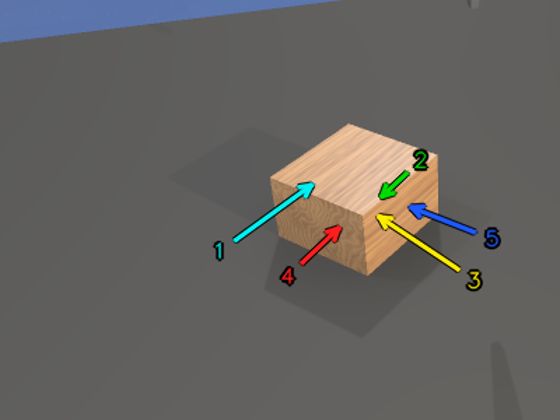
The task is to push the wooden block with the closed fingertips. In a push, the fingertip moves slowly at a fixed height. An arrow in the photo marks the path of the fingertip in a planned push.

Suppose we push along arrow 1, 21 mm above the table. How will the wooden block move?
It slides, and turns clockwise by about 25° (seen from above).
